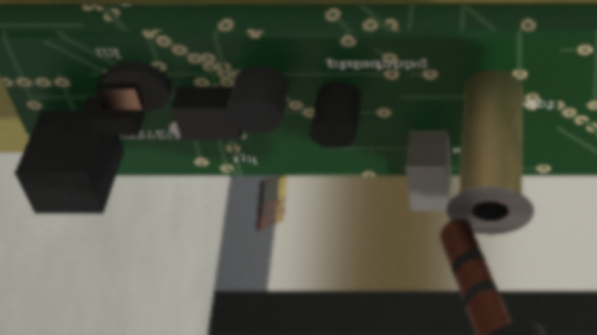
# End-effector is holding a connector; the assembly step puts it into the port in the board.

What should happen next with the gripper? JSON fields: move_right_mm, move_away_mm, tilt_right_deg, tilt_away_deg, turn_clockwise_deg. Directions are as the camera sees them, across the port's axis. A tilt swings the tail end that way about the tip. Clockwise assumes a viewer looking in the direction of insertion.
{"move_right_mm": 3.8, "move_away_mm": -2.2, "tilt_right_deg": -23, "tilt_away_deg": 6, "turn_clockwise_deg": 0}
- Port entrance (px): (490, 210)
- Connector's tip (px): (453, 226)
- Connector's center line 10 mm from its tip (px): (487, 313)
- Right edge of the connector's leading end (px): (464, 223)
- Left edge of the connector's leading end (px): (442, 230)
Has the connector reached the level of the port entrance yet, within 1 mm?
Yes
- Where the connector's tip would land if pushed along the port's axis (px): (453, 221)
